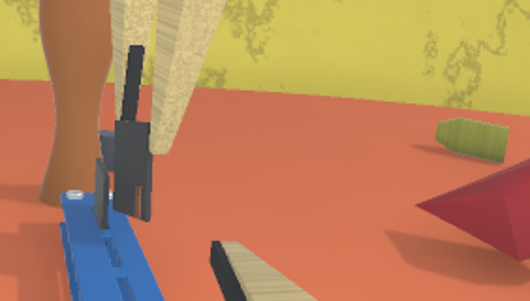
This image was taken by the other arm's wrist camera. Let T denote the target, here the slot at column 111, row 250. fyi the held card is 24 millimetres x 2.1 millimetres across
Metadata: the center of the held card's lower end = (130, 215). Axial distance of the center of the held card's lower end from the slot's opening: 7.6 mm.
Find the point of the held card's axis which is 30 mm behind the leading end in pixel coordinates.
(133, 127)
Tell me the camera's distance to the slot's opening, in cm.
20.1 cm
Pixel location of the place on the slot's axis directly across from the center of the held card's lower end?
(113, 228)
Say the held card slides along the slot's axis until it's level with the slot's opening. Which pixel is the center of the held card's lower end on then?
(129, 236)
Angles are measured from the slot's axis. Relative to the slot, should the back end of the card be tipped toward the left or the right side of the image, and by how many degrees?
Toward the right side, 2 degrees
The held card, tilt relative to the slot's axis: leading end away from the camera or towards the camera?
Towards
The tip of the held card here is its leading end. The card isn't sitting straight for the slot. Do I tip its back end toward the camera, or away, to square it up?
Toward
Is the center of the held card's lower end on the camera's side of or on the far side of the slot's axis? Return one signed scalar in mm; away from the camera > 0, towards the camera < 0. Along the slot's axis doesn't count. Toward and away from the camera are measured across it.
13.1
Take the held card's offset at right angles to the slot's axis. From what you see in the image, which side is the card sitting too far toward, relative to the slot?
The right
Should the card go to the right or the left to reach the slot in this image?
The left
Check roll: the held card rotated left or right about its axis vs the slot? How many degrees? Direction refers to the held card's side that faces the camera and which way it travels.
Right, 17 degrees
